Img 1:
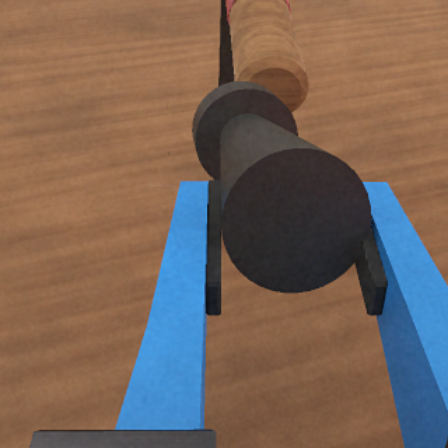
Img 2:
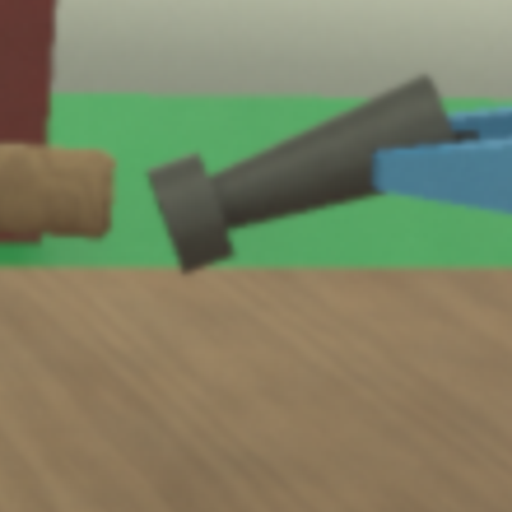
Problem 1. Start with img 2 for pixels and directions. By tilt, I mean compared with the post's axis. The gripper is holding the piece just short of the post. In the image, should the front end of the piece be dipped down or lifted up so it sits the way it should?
up

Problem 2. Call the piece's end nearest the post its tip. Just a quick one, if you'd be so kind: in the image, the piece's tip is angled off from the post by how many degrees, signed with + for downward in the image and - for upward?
+23°

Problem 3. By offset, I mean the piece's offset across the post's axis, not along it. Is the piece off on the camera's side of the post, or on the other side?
the camera's side

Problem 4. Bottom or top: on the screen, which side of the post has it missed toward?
bottom

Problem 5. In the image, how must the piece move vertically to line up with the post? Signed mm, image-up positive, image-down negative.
+5 mm
